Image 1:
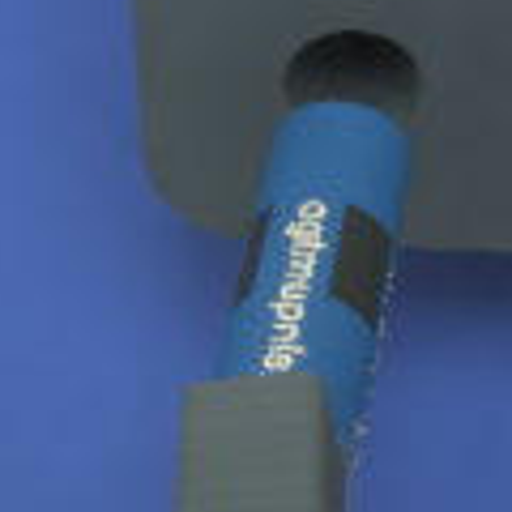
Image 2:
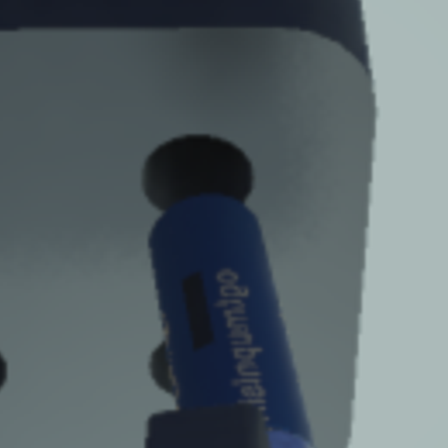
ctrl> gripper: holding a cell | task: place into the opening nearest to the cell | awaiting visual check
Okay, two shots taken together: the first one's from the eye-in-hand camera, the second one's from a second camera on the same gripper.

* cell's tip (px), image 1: (343, 150)
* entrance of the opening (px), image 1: (353, 85)
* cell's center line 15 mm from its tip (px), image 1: (310, 298)
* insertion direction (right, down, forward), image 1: [0.05, -0.68, 0.73]
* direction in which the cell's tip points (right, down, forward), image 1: [0.17, -0.69, 0.71]
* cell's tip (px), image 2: (204, 236)
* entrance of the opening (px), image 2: (197, 178)
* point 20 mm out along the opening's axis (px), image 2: (199, 325)
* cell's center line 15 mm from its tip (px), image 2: (227, 348)
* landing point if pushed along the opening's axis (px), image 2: (203, 181)
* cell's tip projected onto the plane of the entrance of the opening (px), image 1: (345, 81)
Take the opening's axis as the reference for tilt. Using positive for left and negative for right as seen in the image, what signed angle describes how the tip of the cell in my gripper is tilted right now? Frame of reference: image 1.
-7°
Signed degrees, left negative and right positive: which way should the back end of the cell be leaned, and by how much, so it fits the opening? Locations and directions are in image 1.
+7°
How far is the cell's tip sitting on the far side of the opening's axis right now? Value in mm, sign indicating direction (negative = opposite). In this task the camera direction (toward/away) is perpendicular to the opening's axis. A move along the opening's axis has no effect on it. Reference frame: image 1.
0
